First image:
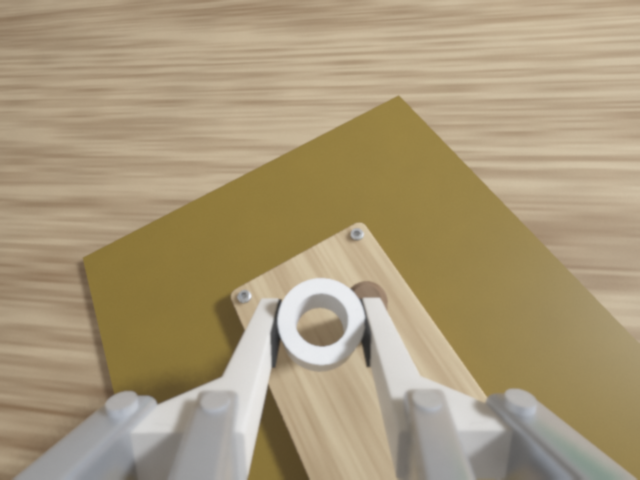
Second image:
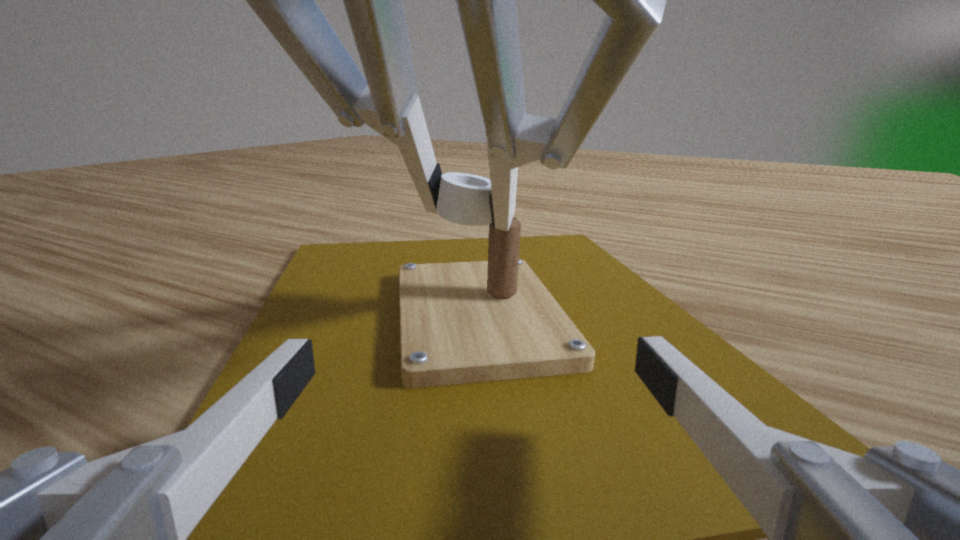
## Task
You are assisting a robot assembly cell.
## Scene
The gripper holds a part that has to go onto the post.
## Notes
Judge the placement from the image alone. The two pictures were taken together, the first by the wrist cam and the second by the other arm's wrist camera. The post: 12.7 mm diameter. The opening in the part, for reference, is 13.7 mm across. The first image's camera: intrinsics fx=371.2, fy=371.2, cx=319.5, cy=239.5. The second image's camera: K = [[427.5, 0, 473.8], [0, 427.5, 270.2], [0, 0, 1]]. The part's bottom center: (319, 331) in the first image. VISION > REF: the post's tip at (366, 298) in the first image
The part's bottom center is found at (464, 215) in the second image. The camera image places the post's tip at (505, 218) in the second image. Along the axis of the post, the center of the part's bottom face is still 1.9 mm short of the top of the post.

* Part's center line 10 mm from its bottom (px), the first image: (321, 322)
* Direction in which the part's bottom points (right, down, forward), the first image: [-0.03, 0.45, 0.89]
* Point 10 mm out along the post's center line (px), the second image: (506, 192)
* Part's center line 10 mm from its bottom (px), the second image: (469, 190)
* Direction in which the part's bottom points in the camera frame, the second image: [-0.18, 0.89, 0.42]
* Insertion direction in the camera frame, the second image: [-0.02, 0.92, 0.38]
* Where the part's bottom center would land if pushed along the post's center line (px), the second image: (464, 220)
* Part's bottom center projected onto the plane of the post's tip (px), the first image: (320, 333)
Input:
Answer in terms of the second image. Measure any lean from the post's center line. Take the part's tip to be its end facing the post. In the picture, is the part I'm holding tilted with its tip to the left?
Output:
Yes
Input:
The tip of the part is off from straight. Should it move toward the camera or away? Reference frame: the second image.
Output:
toward
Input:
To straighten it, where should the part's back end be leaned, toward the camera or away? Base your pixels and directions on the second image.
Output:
It should be leaned away from the camera.
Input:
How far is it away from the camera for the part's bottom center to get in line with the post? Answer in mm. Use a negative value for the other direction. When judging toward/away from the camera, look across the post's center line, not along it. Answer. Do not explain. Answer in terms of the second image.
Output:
5.3
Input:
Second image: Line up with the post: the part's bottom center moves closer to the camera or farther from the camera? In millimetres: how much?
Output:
5.3 mm farther
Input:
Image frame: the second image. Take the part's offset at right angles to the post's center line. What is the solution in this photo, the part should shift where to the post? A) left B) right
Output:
B
